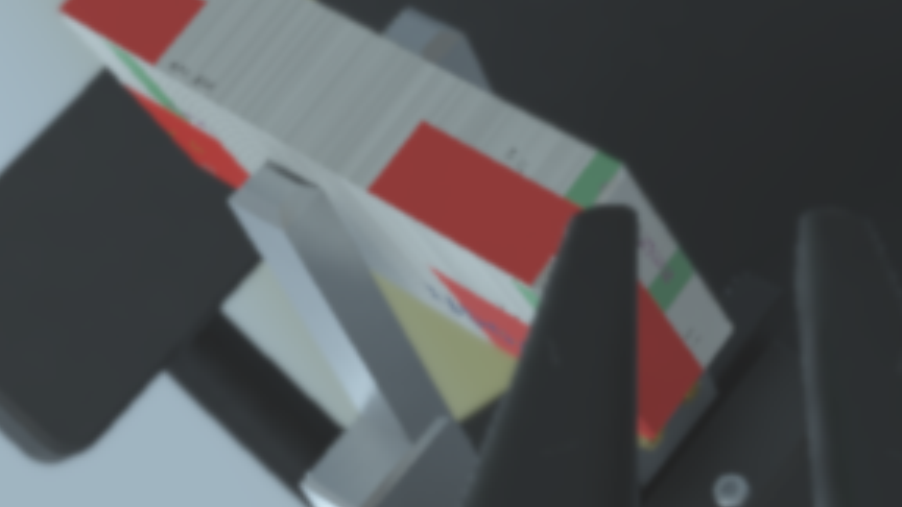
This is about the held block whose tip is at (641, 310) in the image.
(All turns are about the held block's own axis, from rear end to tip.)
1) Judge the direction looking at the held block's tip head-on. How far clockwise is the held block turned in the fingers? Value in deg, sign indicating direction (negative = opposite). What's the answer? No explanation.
-8
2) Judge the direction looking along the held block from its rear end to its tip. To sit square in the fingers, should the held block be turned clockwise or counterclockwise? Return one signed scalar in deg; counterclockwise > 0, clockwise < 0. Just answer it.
8
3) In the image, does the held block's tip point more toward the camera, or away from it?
Toward
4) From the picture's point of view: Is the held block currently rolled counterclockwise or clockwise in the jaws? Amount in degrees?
Counterclockwise, 8°
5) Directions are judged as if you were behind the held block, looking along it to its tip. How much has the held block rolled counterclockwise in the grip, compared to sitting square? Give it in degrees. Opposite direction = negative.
-8
